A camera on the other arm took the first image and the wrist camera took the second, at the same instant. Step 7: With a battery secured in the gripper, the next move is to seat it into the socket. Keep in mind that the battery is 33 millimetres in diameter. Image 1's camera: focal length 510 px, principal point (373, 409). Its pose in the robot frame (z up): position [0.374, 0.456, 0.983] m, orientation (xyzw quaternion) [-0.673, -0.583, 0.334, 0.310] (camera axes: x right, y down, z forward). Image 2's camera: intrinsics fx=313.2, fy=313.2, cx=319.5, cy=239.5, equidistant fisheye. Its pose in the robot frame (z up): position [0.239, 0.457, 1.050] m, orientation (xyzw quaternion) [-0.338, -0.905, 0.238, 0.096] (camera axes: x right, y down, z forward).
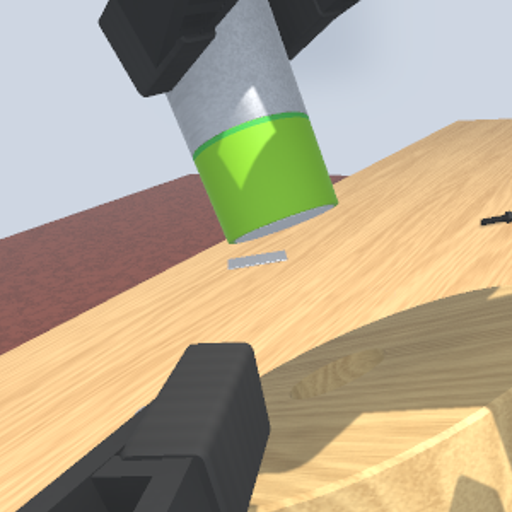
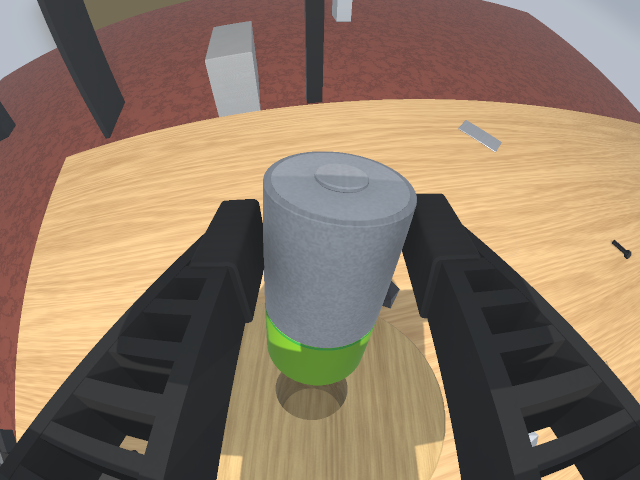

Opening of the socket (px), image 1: (337, 372)
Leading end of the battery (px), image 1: (284, 224)
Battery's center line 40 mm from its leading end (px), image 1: (224, 70)
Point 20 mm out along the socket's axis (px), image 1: (310, 314)
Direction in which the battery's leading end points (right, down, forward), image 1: [0.33, 0.90, 0.29]
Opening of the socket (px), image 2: (311, 387)
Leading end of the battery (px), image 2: (315, 342)
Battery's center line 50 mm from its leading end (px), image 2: (335, 222)
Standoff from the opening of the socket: 46.0 mm
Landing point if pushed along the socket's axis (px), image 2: (314, 396)
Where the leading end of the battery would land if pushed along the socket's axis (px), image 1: (350, 368)

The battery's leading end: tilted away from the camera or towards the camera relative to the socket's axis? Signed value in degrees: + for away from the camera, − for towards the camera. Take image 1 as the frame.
-2

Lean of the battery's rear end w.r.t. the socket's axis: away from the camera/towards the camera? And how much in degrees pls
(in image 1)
Away, 2°

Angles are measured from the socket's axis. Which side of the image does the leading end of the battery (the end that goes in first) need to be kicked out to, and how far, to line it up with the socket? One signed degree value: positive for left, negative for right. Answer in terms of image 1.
-4°

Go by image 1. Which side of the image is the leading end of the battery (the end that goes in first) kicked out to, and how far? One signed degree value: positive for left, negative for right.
4°

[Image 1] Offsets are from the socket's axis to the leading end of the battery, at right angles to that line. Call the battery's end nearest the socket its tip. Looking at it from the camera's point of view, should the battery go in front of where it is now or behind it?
behind

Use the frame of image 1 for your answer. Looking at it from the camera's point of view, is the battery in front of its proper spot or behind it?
front

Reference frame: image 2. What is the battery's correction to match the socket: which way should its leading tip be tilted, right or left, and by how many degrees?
Right, 4 degrees

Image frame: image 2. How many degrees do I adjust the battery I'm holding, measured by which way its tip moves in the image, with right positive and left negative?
4°
